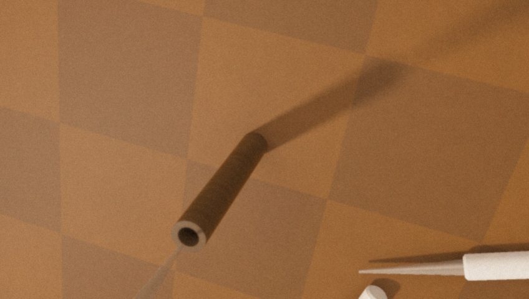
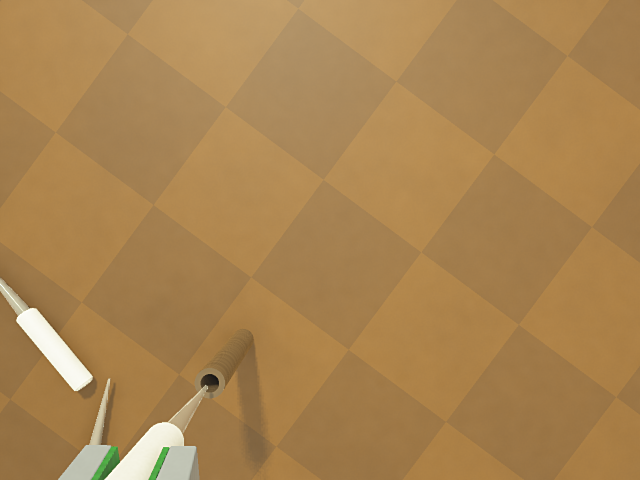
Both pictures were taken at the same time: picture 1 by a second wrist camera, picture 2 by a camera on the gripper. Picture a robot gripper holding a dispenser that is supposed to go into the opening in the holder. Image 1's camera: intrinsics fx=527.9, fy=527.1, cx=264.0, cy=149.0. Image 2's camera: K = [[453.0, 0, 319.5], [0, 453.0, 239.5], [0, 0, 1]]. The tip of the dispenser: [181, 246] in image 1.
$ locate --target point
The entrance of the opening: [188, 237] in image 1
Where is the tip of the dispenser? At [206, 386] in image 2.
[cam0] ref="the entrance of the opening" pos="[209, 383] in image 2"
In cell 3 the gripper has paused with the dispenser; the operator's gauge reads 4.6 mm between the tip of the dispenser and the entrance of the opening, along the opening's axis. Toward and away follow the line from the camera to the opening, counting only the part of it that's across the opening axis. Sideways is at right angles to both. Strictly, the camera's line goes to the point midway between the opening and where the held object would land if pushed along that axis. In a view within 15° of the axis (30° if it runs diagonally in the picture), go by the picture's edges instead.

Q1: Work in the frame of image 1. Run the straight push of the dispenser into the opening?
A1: Yes. It's lined up and straight, so slide it straight in.
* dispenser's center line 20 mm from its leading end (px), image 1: [147, 293]
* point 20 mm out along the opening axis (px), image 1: [156, 281]
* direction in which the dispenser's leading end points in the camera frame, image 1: [0.27, -0.40, 0.88]
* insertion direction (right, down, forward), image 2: [0.00, -0.01, 1.00]
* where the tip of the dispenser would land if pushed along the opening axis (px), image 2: [209, 382]
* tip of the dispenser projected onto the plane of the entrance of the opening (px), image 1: [187, 237]
